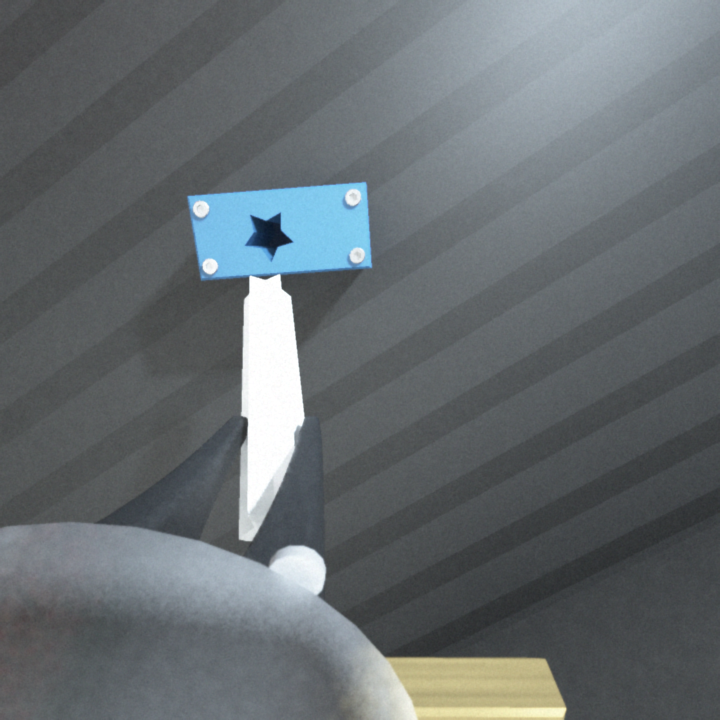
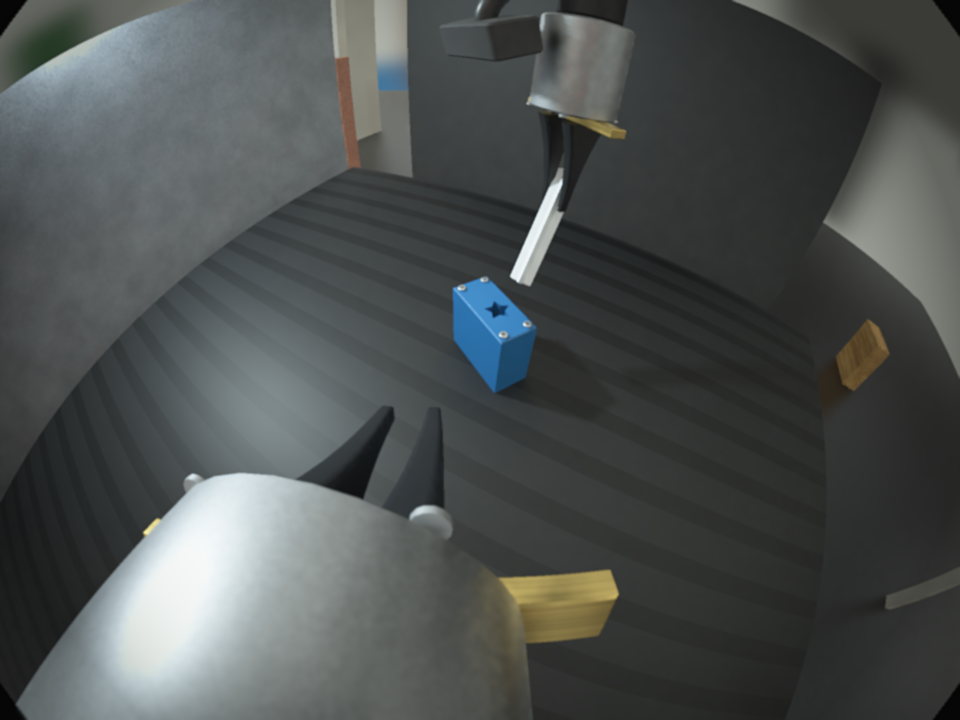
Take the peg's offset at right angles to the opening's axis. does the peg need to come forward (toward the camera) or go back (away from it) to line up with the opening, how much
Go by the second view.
forward, 14 mm

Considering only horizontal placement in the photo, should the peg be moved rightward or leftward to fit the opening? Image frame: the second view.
It should be moved leftward.

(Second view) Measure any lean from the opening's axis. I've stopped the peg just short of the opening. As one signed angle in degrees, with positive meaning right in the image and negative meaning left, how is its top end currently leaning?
15.7°

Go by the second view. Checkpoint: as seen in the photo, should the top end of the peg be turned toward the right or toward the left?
left

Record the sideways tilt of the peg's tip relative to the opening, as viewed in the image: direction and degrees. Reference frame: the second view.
Left, 15.7°

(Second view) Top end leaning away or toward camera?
away

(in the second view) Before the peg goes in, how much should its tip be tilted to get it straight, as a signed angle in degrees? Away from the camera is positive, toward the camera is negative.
+26.2°
